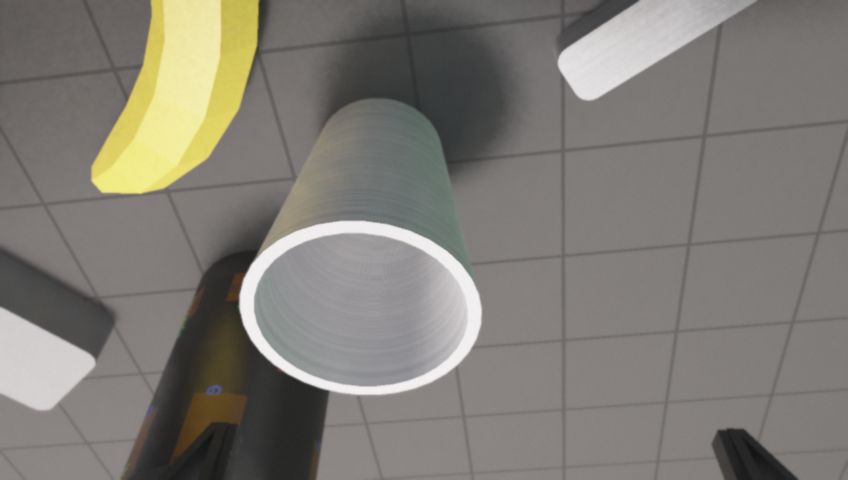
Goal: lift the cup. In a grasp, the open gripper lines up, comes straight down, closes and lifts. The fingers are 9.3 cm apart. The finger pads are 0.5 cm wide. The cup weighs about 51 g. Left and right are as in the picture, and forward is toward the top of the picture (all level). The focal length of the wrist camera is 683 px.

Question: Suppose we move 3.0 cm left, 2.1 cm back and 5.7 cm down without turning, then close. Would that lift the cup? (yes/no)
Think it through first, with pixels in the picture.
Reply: Open fingertips: (193, 305) and (522, 309)
Their height above the table: 8.3 cm
Way in: clear.
The fingers overlap it by 0.4 cm from their tips.
Width at the pads: 6.5 cm
Once gripped, the pads press on it about 5° from head-on.
Weight: about 51 g
Center of mass: (372, 220), 0.2 cm horizontally from the middle of where it's gripped
The pads can hold that.
Answer: yes

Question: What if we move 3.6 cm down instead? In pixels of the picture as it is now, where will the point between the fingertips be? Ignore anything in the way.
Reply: (469, 306)
